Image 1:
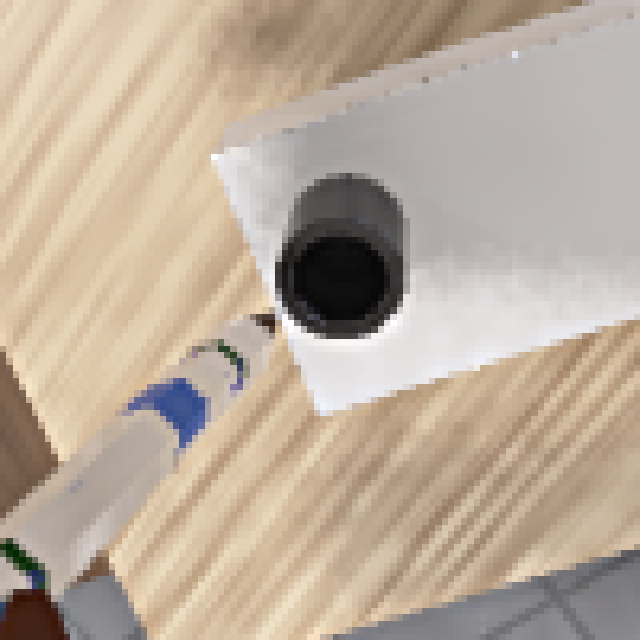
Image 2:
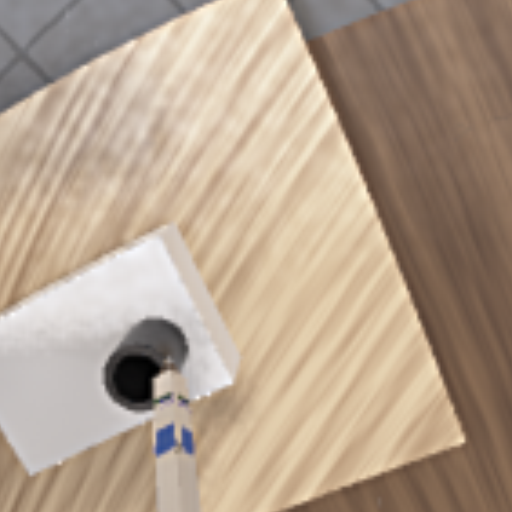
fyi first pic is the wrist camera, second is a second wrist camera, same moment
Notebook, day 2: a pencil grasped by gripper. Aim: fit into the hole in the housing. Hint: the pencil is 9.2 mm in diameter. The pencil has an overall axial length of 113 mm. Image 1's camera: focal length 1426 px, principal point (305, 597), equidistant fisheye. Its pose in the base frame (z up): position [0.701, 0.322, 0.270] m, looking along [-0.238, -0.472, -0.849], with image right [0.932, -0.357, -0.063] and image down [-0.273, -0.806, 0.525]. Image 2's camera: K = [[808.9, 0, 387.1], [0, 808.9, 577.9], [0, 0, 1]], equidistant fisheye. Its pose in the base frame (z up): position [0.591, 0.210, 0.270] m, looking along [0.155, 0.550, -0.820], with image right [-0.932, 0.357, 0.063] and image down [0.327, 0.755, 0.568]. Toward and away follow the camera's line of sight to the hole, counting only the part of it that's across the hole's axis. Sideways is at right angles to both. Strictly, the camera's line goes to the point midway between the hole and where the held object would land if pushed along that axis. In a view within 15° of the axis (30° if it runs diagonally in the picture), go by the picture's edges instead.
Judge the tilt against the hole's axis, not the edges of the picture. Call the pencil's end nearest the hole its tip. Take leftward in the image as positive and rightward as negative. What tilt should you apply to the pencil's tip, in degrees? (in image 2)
-11.6°

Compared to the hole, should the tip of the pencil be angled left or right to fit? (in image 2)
Right.

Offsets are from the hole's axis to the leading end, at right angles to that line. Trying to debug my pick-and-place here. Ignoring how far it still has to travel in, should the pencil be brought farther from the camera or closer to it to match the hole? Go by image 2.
Farther

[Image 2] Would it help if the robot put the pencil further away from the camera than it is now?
Yes

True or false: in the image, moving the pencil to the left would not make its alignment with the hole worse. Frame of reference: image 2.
True
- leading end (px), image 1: (277, 312)
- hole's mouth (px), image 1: (340, 280)
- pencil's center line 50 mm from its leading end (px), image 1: (165, 422)
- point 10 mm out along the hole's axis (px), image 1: (337, 302)
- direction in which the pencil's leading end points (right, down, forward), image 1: [0.25, -0.44, 0.86]
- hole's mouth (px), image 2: (137, 379)
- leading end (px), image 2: (169, 359)
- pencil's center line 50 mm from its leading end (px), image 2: (174, 450)
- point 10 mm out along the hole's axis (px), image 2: (129, 392)
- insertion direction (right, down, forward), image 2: [-0.06, -0.57, 0.82]
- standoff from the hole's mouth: 0.0007 m
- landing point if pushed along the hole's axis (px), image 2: (169, 358)
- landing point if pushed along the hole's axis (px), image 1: (277, 310)
